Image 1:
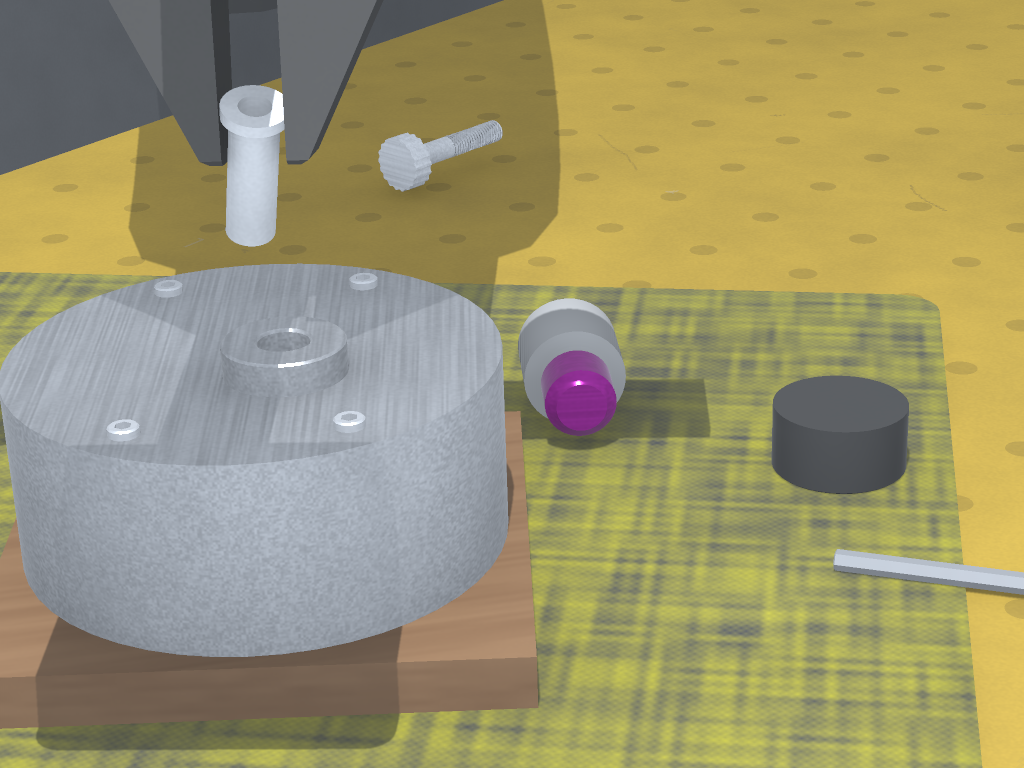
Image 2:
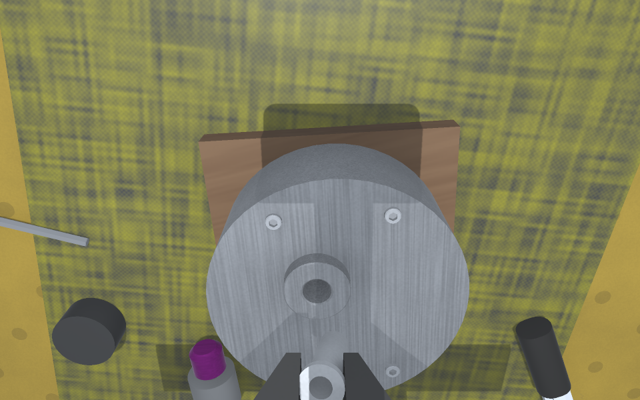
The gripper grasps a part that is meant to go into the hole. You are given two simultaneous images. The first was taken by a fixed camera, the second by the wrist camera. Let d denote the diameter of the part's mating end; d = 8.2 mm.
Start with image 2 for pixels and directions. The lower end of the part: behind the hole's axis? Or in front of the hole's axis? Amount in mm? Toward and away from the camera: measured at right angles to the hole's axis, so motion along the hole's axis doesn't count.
behind, 5.6 mm

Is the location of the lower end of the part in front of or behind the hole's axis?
behind

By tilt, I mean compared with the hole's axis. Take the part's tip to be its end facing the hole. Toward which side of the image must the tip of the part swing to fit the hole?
Left

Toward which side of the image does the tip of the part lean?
Right

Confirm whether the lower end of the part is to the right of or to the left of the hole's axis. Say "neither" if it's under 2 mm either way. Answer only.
right

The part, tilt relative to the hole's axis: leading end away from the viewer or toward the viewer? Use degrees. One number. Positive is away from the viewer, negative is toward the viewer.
19

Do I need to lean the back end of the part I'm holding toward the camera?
No.
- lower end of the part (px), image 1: [250, 230]
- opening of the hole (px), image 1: [283, 339]
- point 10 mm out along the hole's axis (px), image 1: [278, 283]
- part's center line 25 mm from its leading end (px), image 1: [255, 108]
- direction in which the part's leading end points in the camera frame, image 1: [-0.11, 0.72, 0.69]
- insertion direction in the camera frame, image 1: [0.03, 0.91, 0.41]
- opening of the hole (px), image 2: [316, 292]
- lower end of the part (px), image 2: [334, 345]
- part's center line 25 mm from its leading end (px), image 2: [320, 387]
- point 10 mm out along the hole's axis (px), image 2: [316, 312]
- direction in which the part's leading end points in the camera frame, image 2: [0.15, -0.08, 0.99]
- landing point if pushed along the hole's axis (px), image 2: [332, 307]
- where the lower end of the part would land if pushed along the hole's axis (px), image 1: [258, 327]

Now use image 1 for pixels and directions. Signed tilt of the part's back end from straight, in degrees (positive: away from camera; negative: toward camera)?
-20°

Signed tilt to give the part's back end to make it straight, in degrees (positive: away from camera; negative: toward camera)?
+20°
